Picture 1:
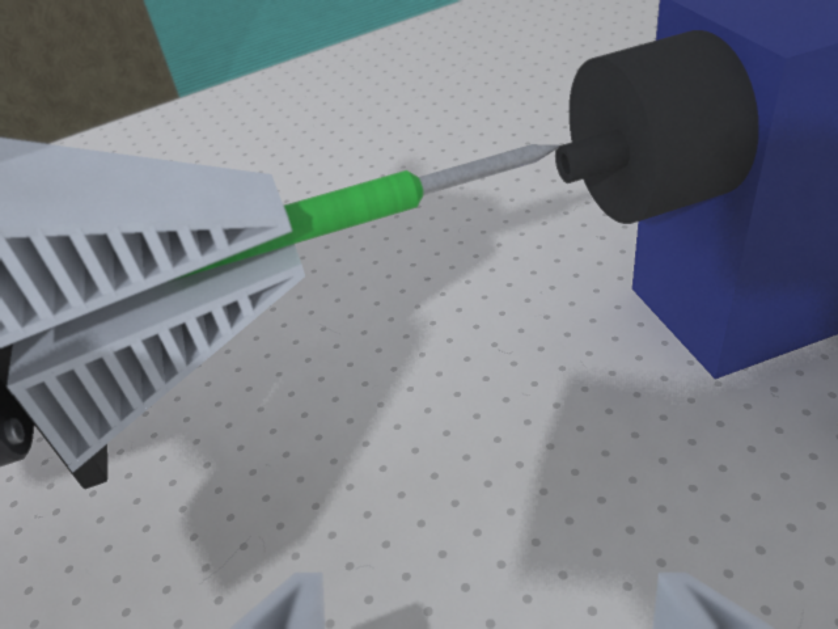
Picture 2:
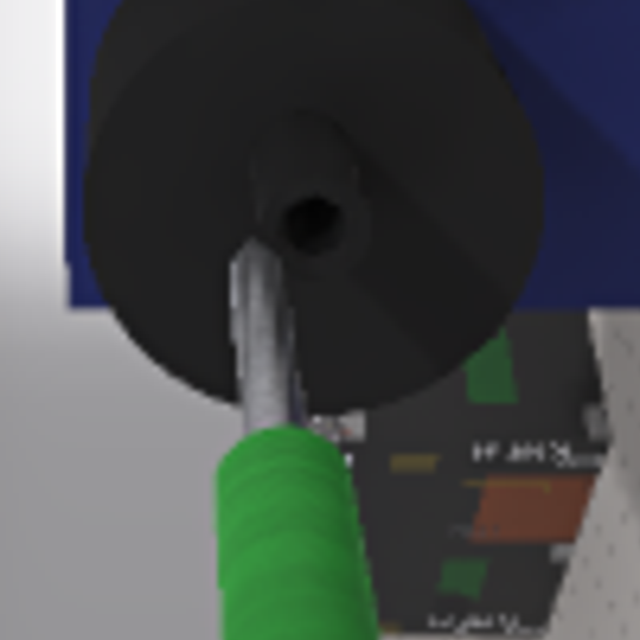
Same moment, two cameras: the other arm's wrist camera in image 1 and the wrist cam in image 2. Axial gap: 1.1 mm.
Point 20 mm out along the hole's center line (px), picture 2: (342, 356)
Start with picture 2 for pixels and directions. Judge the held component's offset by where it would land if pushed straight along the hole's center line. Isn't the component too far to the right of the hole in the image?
No
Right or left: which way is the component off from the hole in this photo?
It's off to the left.
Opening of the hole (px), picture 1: (563, 164)
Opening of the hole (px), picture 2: (315, 229)
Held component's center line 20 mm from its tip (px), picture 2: (267, 367)
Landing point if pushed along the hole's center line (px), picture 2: (251, 232)
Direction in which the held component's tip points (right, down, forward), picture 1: [0.94, -0.30, 0.16]
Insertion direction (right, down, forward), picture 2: [0.00, -0.29, 0.96]
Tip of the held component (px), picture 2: (252, 238)
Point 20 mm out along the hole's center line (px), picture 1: (481, 189)
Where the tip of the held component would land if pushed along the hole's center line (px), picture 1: (563, 144)
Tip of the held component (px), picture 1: (558, 146)
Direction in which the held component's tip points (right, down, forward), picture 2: [0.01, -0.29, 0.96]
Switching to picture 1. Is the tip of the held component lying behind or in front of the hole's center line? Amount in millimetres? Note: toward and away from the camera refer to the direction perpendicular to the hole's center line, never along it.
2.6 mm in front
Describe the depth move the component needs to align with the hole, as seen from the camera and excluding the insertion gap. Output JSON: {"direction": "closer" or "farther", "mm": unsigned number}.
{"direction": "farther", "mm": 2.6}
